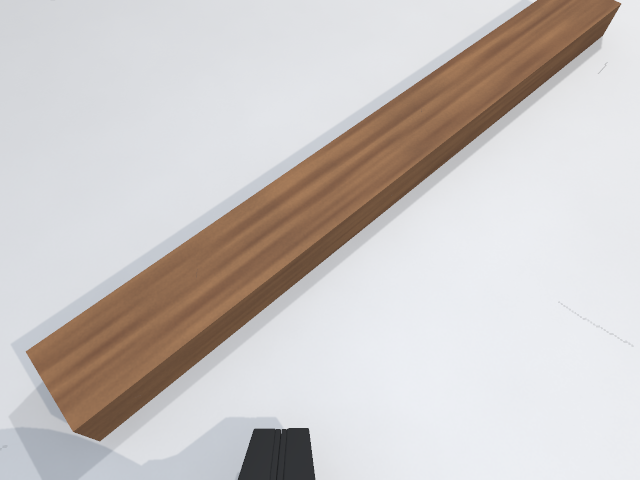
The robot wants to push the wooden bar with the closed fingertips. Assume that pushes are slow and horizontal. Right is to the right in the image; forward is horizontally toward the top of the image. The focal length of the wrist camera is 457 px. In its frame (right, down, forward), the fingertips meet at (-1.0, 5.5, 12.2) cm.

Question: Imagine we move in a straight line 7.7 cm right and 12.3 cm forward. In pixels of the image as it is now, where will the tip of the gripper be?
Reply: (483, 118)

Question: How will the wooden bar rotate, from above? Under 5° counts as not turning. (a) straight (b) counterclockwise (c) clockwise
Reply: a

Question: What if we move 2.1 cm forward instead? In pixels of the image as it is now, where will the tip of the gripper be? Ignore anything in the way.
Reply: (285, 367)

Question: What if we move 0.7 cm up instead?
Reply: (280, 442)
